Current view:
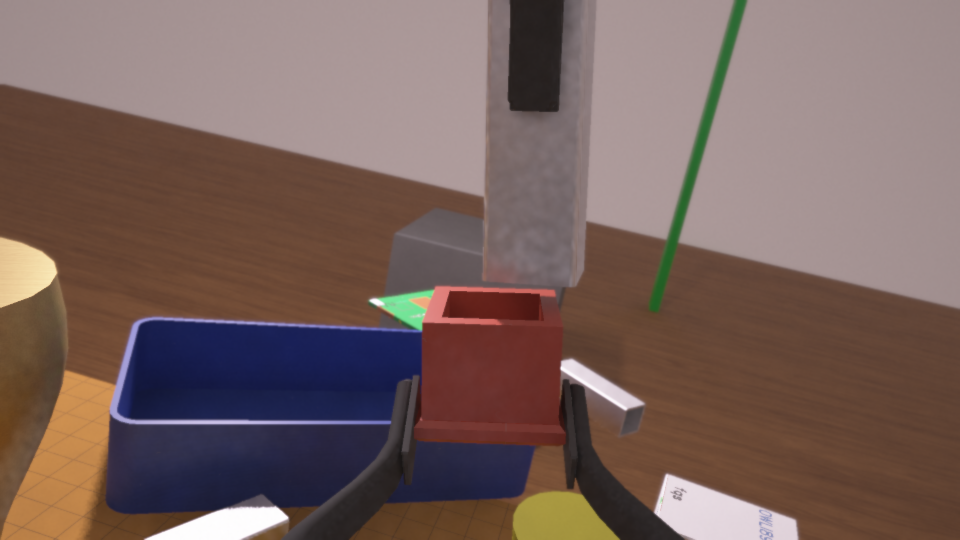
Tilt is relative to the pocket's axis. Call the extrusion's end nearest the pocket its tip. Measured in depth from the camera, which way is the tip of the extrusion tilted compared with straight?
Toward the camera
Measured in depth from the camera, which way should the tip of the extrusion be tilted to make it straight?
Away from the camera
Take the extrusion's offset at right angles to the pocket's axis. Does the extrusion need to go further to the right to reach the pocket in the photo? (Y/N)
N
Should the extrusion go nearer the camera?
Yes
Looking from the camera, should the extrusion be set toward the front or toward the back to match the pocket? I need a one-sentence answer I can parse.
It should be set toward the front.
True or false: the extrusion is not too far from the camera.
False
